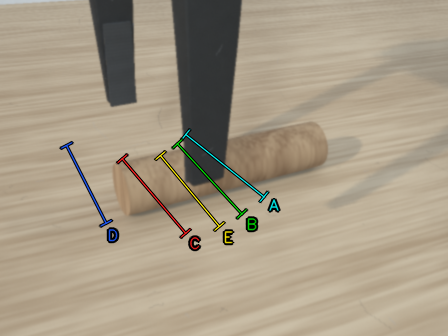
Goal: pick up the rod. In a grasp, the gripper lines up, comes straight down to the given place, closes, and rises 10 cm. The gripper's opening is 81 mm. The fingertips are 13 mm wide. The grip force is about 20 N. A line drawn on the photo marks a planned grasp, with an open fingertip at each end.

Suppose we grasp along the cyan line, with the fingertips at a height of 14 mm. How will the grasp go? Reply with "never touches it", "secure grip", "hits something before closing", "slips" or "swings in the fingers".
secure grip
